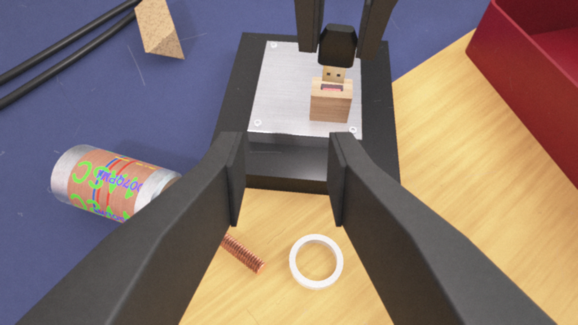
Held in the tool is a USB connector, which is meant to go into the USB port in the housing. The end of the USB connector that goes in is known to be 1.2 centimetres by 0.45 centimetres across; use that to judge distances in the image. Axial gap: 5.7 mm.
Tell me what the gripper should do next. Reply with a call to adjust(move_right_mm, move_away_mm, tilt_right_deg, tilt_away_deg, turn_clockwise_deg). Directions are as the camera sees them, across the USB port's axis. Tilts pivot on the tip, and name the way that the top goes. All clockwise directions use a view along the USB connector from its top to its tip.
adjust(0.1, 0.1, 0, 0, -5)
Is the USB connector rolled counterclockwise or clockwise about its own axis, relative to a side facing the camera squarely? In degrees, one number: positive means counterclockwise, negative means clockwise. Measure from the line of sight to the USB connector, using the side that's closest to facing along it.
-1
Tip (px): (332, 79)
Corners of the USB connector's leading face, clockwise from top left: (322, 75), (344, 78), (343, 84), (321, 81)
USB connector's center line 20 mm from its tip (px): (337, 49)
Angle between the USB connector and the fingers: 7°
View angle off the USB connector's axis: 48°
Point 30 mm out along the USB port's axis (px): (338, 41)
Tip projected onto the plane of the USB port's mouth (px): (331, 87)
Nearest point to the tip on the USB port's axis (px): (333, 79)
